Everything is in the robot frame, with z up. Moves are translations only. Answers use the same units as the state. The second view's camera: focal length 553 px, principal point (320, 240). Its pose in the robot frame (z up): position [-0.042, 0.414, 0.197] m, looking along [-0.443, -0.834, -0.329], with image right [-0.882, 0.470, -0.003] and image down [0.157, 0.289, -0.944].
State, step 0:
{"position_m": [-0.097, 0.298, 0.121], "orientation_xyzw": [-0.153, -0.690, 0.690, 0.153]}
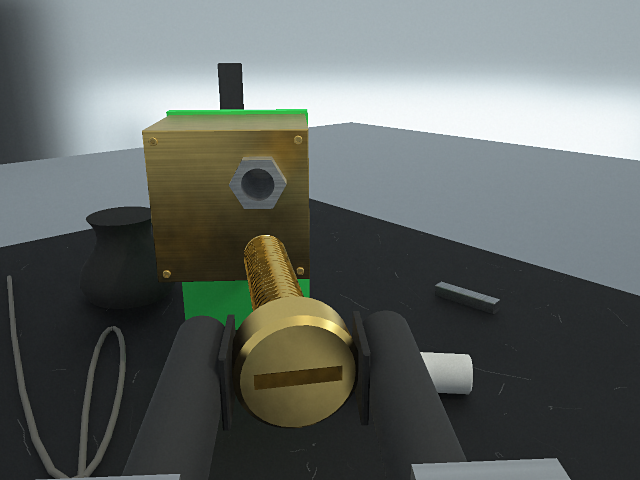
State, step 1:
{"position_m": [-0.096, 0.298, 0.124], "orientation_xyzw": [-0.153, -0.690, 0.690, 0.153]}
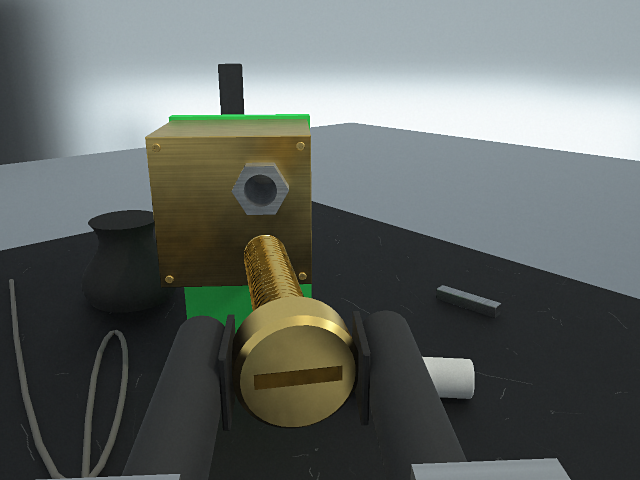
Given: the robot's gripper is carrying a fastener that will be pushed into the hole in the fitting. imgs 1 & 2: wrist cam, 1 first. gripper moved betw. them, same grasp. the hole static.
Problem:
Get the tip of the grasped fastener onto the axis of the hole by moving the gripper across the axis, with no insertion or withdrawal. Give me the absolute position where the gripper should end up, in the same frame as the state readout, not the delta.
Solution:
[-0.091, 0.296, 0.127]
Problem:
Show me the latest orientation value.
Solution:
[-0.153, -0.690, 0.690, 0.153]
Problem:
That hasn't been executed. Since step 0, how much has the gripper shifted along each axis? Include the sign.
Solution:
[0.001, 0.000, 0.003]
